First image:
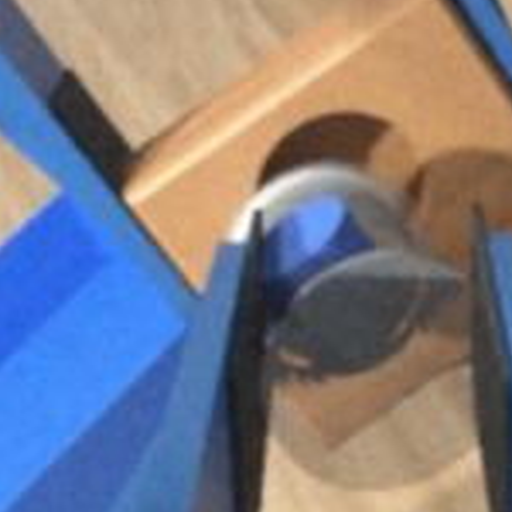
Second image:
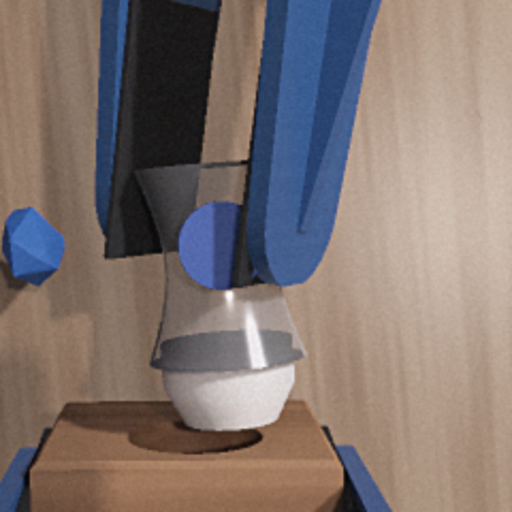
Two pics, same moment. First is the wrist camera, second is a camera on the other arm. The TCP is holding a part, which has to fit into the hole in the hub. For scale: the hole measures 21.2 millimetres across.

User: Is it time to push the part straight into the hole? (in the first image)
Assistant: Not yet. Swing the part's rear end 4° left, pivoting on its tip. Shift the part 5.4 mm right and 2.3 mm toward the camera. Then push it straight in.

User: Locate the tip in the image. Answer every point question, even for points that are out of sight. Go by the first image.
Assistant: (310, 236)

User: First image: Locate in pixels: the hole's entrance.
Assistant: (343, 196)

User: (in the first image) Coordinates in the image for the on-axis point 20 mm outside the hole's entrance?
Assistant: (369, 259)

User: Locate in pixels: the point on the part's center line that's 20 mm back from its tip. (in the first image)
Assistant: (345, 300)

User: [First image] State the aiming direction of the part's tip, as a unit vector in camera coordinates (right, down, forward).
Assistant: [-0.22, -0.25, 0.94]

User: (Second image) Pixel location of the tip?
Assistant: (231, 420)

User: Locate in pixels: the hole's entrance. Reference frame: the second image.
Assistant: (194, 436)

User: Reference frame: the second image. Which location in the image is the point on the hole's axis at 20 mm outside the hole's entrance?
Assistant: (193, 308)

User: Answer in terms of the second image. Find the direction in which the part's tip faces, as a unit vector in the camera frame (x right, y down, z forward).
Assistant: [0.07, 0.99, 0.13]

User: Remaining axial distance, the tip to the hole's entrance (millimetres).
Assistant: 2.3 mm

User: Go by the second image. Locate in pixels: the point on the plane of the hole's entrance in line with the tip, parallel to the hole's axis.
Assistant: (231, 434)

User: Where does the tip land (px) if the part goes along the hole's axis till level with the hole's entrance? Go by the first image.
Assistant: (307, 229)
